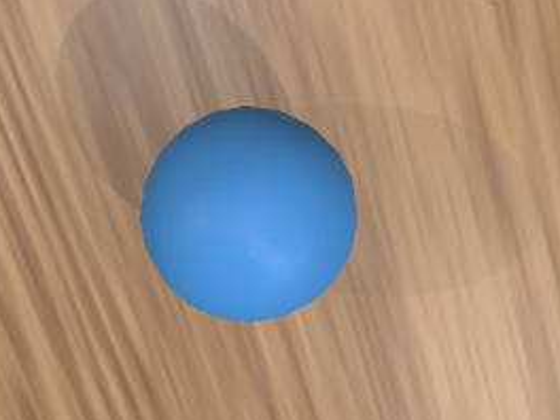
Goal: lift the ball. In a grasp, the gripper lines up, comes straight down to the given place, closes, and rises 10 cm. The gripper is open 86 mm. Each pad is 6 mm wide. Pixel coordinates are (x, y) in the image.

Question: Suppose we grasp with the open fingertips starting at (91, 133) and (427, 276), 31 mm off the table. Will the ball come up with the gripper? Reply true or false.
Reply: true
